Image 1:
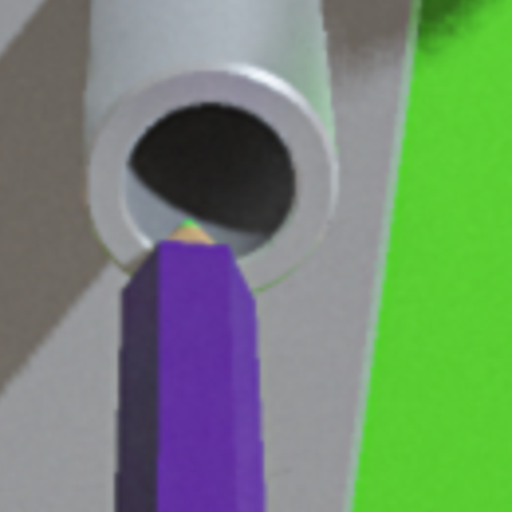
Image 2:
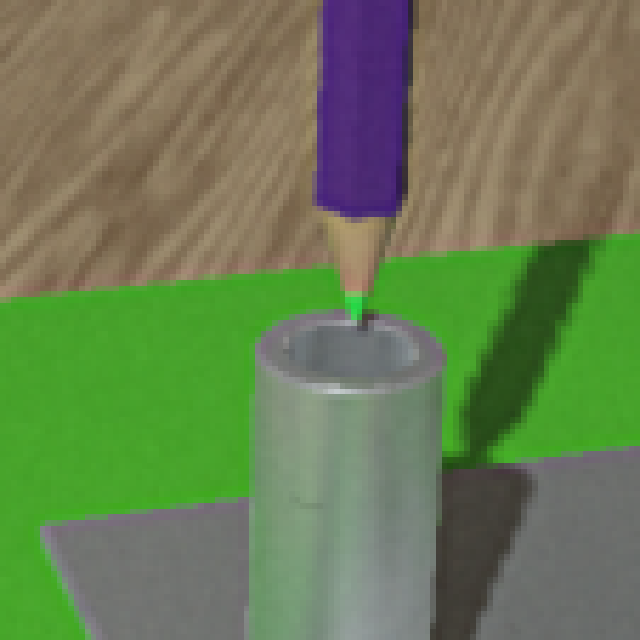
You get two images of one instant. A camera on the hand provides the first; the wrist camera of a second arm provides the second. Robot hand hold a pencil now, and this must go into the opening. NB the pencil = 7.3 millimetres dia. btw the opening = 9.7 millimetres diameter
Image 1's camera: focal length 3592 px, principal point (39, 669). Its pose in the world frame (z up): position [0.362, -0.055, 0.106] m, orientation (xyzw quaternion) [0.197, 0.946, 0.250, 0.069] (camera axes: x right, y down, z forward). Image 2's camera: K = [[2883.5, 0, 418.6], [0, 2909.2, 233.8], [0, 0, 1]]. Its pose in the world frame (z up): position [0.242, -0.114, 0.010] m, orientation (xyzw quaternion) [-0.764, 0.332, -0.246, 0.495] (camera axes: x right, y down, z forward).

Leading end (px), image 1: (188, 226)
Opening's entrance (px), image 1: (209, 186)
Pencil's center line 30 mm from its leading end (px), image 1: (190, 467)
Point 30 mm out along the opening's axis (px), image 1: (214, 420)
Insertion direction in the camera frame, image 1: [0.03, -0.50, 0.87]
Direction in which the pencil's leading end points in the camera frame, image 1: [0.03, -0.50, 0.87]
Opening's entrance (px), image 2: (350, 347)
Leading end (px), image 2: (356, 318)
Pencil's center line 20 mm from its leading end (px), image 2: (366, 69)
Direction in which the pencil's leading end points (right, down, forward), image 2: [-0.05, 0.92, 0.39]
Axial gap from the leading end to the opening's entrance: 1.4 mm
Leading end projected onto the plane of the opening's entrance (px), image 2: (355, 335)
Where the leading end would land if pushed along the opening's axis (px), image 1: (187, 216)

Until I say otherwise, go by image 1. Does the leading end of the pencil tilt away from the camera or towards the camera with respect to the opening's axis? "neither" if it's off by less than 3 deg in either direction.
neither

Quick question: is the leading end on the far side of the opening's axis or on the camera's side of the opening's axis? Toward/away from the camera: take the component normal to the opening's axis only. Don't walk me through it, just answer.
Far side

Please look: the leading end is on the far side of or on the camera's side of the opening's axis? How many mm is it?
Far side, 1.8 mm
